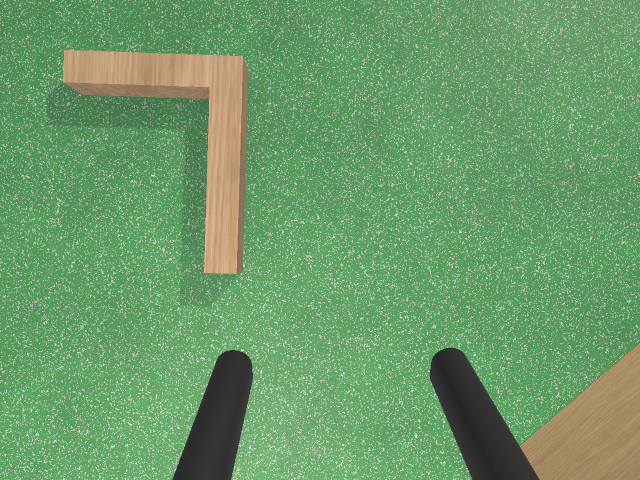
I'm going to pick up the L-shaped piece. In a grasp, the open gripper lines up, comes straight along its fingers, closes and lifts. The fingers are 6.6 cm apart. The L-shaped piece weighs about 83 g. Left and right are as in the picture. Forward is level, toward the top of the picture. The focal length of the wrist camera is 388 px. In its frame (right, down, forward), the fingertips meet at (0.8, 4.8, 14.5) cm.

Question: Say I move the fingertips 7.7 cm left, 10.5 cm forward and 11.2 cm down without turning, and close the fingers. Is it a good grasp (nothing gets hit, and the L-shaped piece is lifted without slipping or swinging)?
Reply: No

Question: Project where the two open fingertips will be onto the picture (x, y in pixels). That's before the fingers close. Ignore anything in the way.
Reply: (163, 154) and (263, 154)
